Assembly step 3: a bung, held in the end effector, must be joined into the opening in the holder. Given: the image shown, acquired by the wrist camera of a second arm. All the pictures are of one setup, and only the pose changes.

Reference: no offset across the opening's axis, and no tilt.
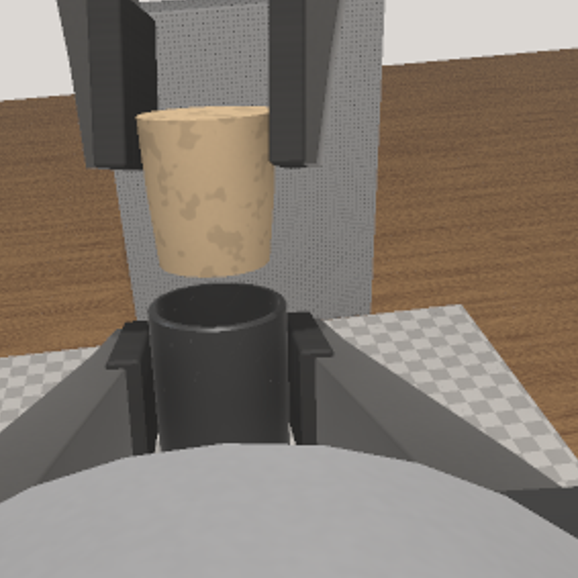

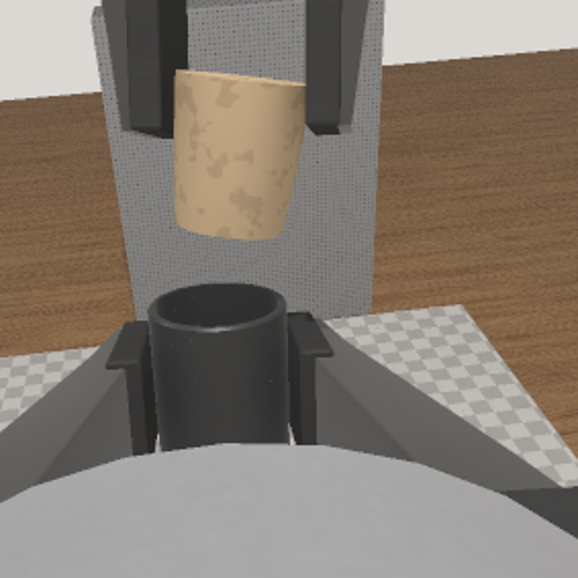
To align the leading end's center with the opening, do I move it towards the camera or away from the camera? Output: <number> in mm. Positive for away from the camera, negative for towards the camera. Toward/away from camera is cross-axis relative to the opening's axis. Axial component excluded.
-4
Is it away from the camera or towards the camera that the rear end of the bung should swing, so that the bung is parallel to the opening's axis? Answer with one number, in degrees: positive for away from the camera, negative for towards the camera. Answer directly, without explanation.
0
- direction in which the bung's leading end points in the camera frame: [-0.10, 0.93, 0.34]

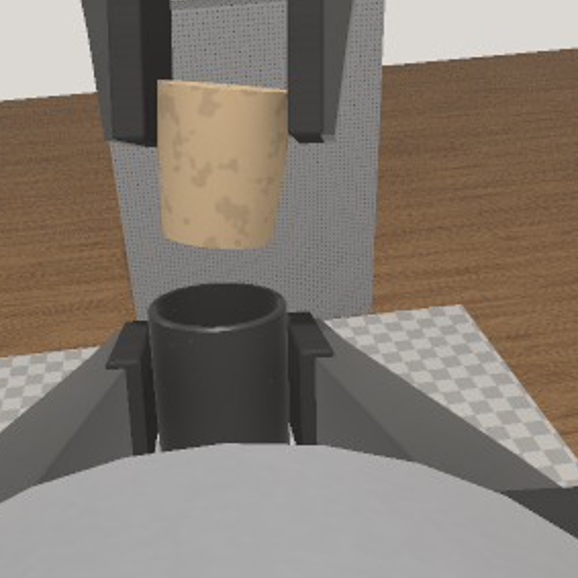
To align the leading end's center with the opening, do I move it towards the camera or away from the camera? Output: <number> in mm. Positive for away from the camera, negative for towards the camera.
-2
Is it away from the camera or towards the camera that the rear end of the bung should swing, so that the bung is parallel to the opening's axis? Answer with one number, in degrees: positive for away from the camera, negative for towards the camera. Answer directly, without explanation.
-1
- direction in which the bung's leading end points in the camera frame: [-0.08, 0.94, 0.33]

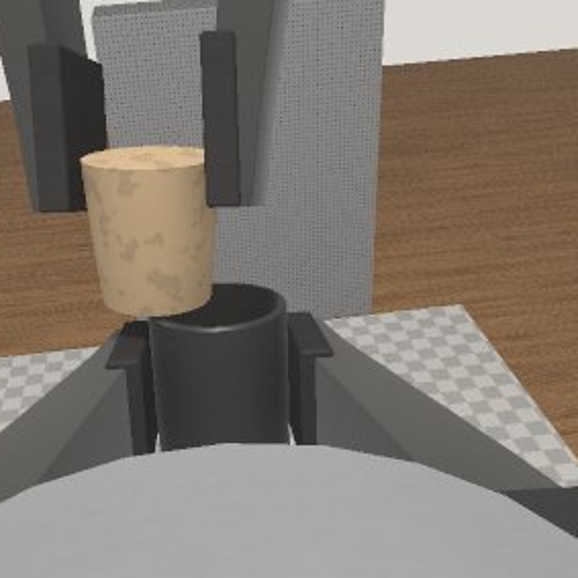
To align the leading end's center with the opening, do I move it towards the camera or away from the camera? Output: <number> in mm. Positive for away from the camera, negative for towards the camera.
-3
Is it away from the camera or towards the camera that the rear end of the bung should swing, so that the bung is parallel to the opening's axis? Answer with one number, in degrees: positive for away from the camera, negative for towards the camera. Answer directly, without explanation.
1
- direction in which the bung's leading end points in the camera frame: [0.01, 0.93, 0.37]
